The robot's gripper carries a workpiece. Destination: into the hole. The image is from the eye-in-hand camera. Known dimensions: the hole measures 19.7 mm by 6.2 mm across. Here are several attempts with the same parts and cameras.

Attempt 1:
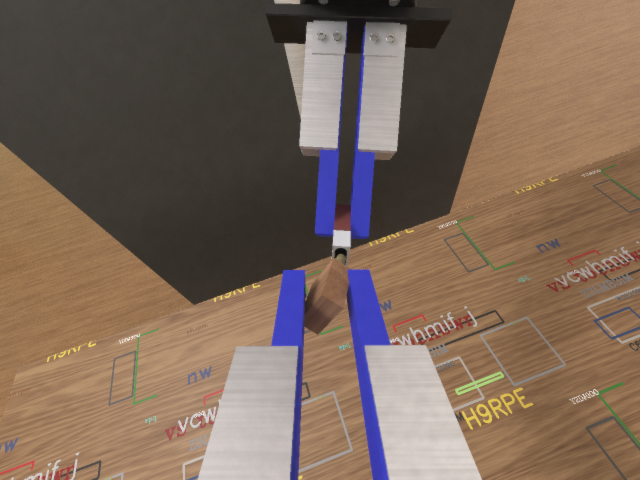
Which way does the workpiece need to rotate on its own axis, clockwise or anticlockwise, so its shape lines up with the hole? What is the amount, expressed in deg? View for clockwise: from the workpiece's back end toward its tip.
anticlockwise, 27°
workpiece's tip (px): (334, 265)
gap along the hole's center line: 3.1 mm

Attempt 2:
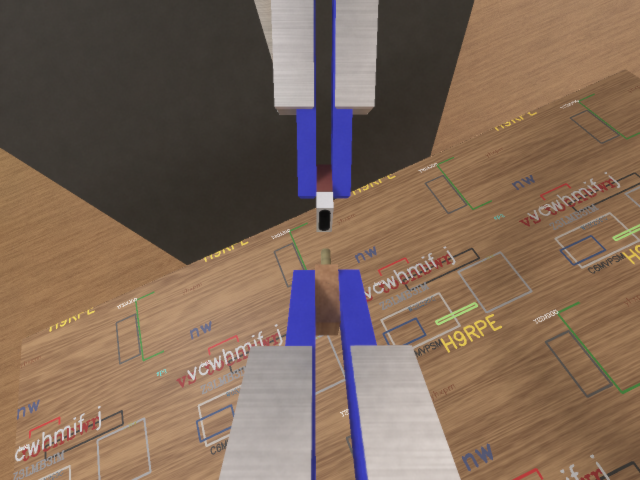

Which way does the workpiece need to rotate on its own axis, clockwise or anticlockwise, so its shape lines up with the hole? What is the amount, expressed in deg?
0°
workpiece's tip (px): (325, 256)
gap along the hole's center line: 22.2 mm
